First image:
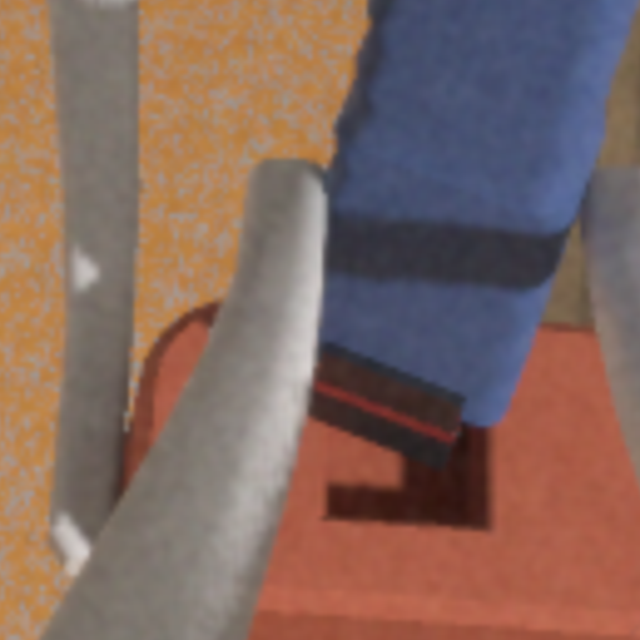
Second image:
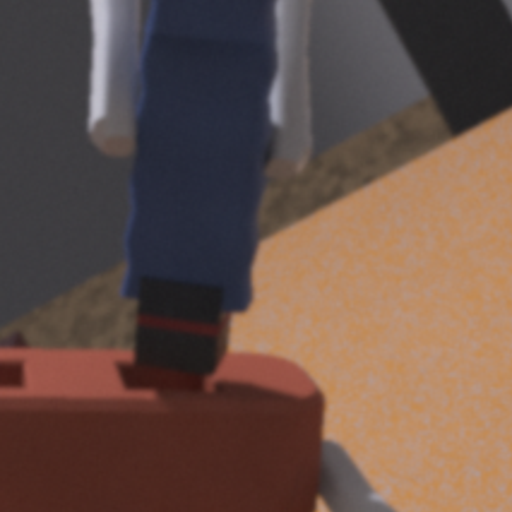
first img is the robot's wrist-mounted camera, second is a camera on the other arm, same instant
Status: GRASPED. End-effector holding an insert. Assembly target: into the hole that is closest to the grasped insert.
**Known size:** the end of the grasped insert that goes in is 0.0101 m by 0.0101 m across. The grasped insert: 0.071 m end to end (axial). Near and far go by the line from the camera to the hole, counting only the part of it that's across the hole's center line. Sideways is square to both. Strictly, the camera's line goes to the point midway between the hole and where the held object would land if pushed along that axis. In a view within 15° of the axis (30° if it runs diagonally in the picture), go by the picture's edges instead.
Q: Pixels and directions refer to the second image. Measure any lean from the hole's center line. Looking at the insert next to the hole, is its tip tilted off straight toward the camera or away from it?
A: Its tip is tilted off away from the camera.

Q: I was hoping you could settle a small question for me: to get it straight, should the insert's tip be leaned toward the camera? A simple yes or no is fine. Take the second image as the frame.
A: Yes

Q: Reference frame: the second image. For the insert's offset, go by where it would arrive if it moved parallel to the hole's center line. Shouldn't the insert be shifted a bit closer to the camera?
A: No

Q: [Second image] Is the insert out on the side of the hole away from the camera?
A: No

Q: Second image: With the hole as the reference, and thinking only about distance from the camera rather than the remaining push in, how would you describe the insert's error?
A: Closer to the camera than the target

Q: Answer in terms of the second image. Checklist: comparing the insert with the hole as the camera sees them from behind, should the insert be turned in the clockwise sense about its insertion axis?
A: No

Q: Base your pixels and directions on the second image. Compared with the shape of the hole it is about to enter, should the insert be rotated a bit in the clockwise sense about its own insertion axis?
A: No

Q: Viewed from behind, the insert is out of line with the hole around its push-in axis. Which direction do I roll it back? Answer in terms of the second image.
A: Counterclockwise

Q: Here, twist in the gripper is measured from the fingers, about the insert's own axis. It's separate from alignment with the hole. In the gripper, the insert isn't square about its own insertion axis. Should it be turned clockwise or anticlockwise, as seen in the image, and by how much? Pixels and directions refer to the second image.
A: anticlockwise, 19.8°

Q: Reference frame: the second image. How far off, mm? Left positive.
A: -1.6 mm

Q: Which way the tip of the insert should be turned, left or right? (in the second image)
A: It should be turned to the right.
